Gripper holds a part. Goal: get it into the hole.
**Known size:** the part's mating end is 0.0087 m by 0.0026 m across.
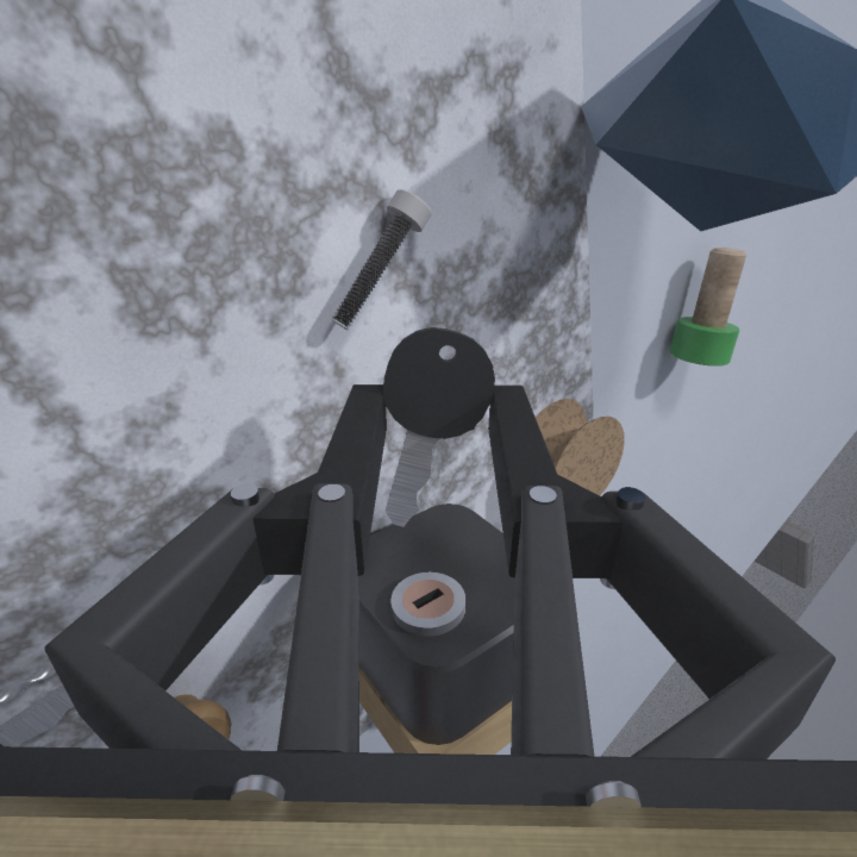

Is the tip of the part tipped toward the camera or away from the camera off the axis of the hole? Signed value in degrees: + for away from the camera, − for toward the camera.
-11
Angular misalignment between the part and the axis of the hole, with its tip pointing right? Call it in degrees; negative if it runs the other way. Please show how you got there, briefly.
Tip at (399, 523)
50 mm back along its center line: (451, 337)
If it were straight, that would be at (387, 340)
The difference has a component of 66.2 px right
At about 4.43 px/mm, that's 66.2 / 4.43 = 14.9 mm
Its back end leans asin(14.9 / 50) = 17° that way, so its tip points left
Answer: -17
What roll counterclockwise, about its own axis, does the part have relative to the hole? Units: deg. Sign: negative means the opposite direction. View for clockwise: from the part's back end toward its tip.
-37
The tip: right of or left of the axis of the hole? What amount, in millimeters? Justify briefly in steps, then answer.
Tip at (399, 523), hole at (428, 598)
Gap along the axis ≈ 26.9 mm
Pushed straight in, it lands at (404, 599)
Its miss has a component of 24.3 px left
Scale that way ≈ 3.55 px/mm
Offset = 24.3 / 3.55 = 6.8 mm
Answer: 6.8 mm left
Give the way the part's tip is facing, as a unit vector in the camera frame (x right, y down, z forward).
[-0.26, 0.92, 0.29]
